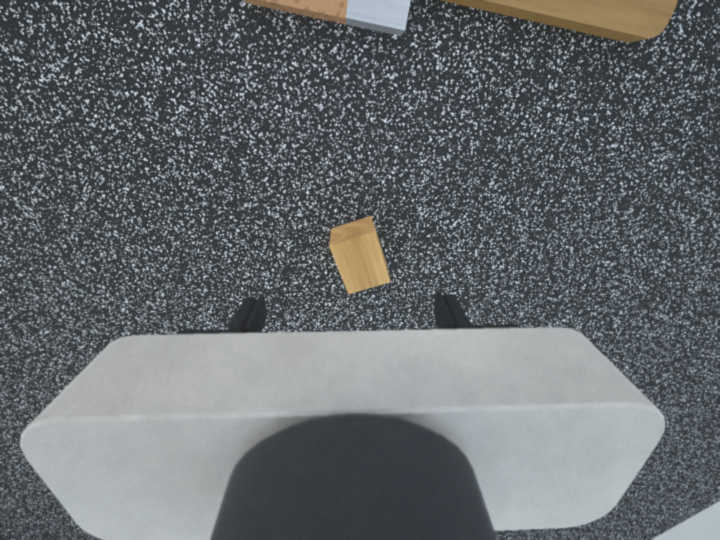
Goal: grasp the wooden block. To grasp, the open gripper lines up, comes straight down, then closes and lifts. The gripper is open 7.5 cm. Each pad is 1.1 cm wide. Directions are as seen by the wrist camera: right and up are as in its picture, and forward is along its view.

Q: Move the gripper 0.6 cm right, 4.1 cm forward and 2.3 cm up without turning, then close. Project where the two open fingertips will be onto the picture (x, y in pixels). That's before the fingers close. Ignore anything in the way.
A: [297, 257] and [427, 256]

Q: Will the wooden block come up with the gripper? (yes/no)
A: yes
